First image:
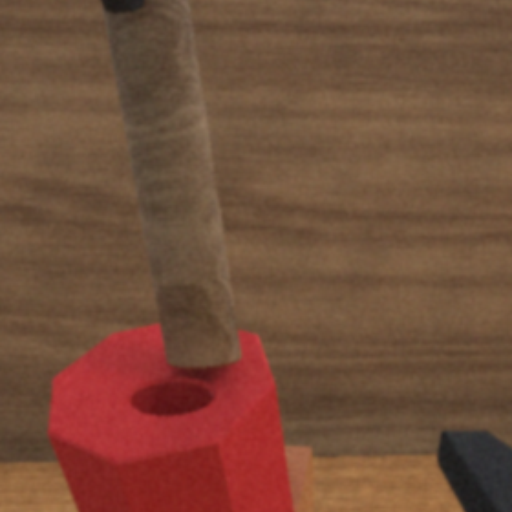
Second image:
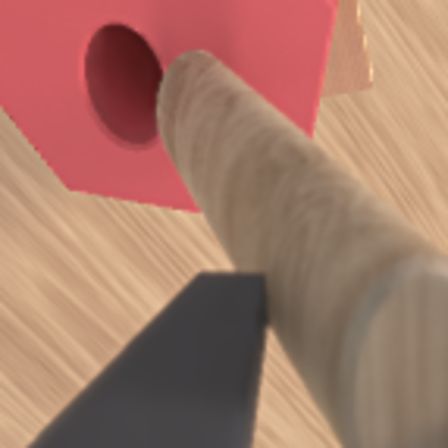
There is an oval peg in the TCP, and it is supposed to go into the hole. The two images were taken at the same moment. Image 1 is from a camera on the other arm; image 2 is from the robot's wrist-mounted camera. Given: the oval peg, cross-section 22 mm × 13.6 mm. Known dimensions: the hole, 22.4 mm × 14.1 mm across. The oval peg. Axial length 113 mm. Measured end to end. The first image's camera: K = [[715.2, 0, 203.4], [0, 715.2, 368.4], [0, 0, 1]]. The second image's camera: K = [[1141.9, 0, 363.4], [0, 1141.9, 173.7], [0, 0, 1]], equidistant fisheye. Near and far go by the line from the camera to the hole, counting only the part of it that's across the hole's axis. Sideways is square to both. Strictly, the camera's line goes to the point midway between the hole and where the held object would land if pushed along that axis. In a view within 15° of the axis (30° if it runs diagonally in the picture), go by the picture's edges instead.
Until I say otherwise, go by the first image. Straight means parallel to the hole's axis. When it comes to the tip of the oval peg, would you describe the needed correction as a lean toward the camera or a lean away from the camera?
Away
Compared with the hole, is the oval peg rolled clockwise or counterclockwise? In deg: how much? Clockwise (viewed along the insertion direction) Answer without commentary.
Clockwise, 12 degrees
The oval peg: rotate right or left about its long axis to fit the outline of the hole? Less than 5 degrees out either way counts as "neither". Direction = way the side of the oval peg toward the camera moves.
Right
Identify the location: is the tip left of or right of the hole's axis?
Right
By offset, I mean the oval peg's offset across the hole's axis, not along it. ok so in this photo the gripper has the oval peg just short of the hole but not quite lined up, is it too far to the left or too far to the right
too far to the right
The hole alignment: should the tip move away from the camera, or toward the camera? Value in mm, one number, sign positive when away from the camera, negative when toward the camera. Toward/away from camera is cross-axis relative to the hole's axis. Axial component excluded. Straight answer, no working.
-8
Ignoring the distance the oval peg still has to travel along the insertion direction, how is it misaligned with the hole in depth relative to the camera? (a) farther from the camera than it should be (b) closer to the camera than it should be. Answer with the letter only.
a
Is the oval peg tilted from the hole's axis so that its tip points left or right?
Left
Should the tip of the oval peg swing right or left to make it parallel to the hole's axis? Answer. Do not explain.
Right
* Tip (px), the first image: (204, 362)
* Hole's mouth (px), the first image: (170, 395)
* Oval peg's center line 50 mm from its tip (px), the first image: (172, 168)
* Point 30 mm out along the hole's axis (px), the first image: (144, 295)
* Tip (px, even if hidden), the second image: (196, 112)
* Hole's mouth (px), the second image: (125, 86)
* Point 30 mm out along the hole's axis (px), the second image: (86, 152)
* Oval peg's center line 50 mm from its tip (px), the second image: (256, 187)
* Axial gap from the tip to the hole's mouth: 2 mm
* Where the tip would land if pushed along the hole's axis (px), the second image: (198, 107)
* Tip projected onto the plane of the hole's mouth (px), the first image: (205, 369)
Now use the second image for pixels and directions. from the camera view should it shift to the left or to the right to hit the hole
to the left
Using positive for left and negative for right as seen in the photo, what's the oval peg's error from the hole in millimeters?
-13 mm
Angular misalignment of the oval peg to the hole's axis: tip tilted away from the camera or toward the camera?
Away
